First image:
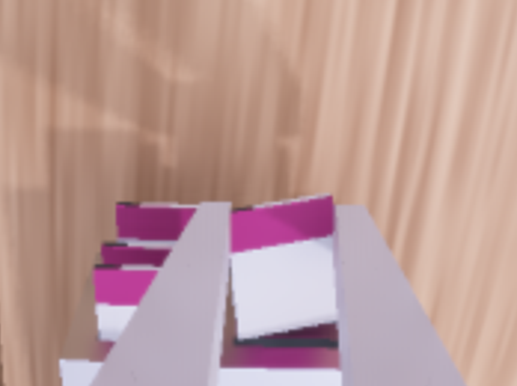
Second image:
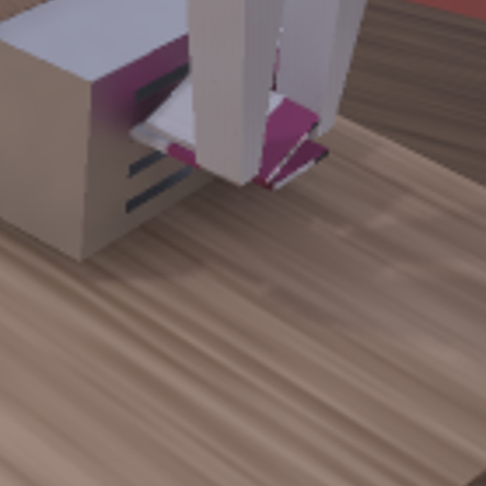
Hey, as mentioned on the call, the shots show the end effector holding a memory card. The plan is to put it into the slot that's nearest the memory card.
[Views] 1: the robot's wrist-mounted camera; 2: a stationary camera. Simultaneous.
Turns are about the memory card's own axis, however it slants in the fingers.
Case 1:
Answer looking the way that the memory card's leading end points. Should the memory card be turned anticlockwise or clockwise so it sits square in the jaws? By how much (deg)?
16 degrees clockwise

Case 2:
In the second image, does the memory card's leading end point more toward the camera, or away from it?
away

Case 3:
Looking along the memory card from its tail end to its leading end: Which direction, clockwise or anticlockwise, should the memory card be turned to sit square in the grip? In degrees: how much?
16 degrees clockwise

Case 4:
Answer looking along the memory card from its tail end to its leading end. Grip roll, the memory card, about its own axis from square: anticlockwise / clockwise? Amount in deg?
16 degrees anticlockwise
